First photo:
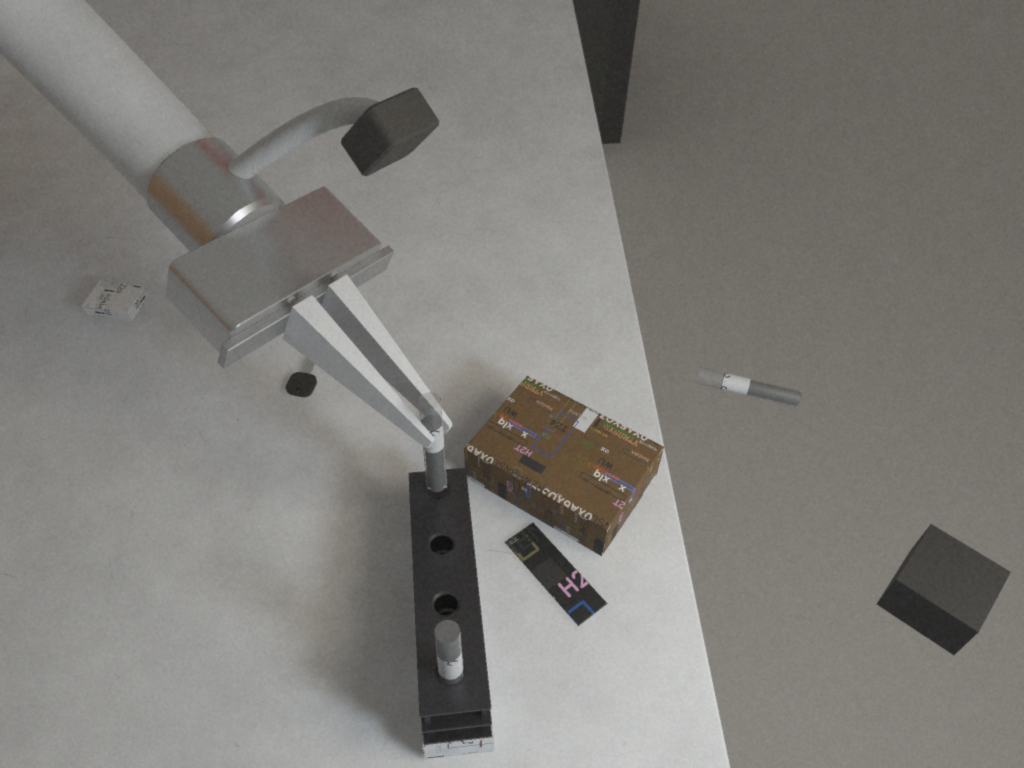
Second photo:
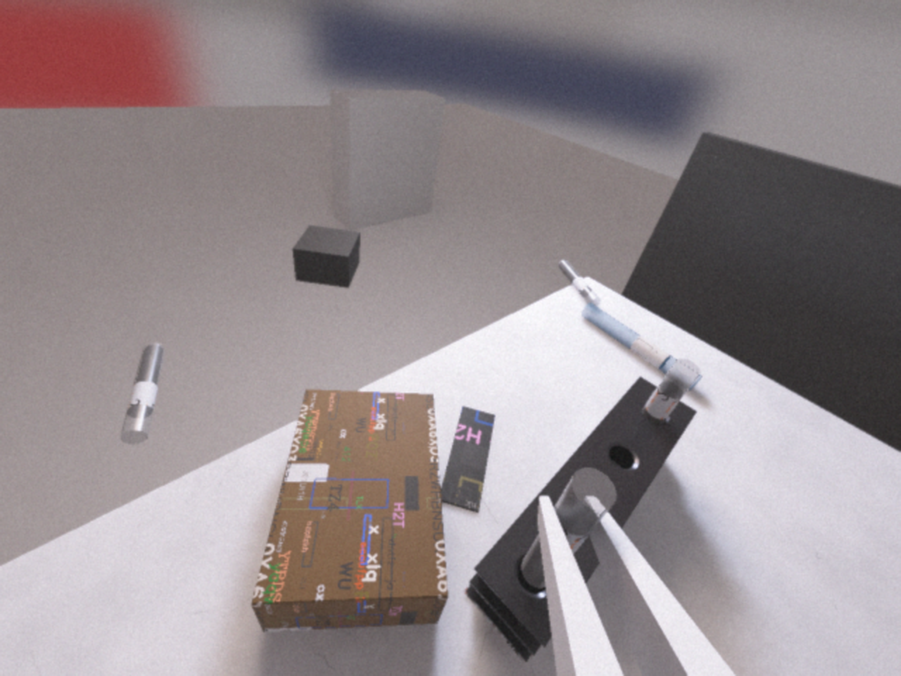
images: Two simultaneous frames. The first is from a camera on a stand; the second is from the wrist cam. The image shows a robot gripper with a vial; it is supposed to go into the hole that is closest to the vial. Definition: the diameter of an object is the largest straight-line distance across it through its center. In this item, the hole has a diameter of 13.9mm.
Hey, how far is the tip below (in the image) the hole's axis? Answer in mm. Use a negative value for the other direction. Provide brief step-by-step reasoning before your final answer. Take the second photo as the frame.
Tip at [536, 570], hole at [533, 574]
Gap along the axis ≈ 5.4 mm
Pushed straight in, it lands at [533, 574]
Its miss has a component of 0.1 px down in the image
Scale that way ≈ 2.67 px/mm
Offset = 0.1 / 2.67 = 0.0 mm
So: 0.0

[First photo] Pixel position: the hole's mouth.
[437, 490]

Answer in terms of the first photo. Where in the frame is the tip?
[436, 484]

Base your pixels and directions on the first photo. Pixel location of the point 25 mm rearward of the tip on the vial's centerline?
[434, 459]

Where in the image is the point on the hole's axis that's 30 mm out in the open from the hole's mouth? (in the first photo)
[434, 459]

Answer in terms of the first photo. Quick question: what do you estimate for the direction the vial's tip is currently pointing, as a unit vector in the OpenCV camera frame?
[-0.01, 0.71, 0.71]

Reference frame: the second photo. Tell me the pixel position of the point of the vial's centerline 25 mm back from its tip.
[550, 550]

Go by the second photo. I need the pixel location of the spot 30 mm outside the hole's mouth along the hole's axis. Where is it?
[550, 550]

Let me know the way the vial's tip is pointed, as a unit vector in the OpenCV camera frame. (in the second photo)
[-0.07, 0.74, 0.67]

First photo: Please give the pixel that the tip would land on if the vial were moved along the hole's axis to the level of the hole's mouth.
[437, 490]
